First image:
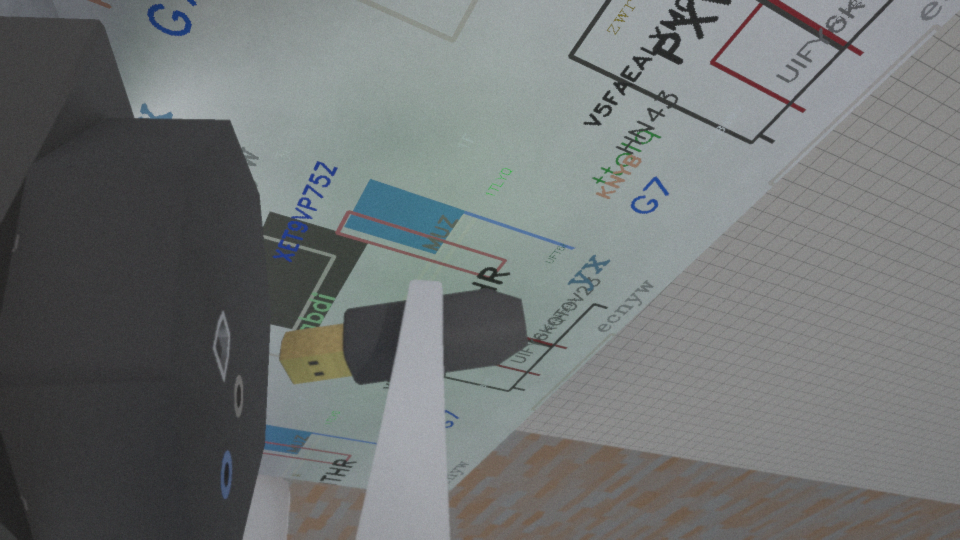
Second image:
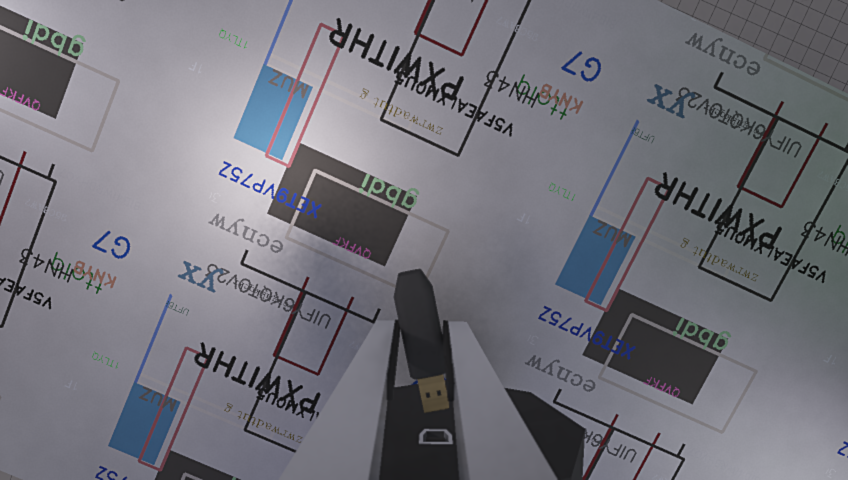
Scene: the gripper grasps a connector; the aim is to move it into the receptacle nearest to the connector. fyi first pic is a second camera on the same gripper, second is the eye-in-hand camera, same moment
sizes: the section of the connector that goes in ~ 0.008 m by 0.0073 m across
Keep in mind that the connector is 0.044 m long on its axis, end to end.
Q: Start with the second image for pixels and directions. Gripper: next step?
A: Swing the connector's rear end 11.9° right, pivoting on its tip. Move the connector 3 mm to the far side. Then push it straight in.
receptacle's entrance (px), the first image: (222, 343)
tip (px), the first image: (287, 356)
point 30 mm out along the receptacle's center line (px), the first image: (385, 339)
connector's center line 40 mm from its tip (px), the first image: (500, 325)
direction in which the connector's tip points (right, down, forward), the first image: [-0.99, 0.15, 0.03]
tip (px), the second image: (436, 405)
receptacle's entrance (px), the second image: (435, 436)
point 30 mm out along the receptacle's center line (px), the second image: (437, 348)
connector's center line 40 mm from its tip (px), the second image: (412, 286)
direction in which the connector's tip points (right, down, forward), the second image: [0.19, 0.97, 0.14]
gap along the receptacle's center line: 12 mm
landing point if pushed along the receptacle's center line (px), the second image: (436, 441)
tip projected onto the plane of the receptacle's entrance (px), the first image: (220, 358)
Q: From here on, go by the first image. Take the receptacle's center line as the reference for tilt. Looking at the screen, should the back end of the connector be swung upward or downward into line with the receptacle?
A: downward
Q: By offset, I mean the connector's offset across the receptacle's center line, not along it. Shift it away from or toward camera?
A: Away
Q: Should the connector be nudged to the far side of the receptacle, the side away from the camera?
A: Yes
